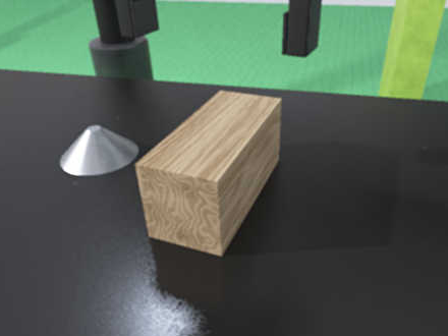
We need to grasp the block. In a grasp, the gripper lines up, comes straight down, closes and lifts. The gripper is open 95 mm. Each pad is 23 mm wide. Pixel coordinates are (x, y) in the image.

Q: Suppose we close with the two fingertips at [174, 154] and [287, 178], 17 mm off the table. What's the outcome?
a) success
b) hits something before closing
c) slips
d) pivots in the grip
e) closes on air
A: a
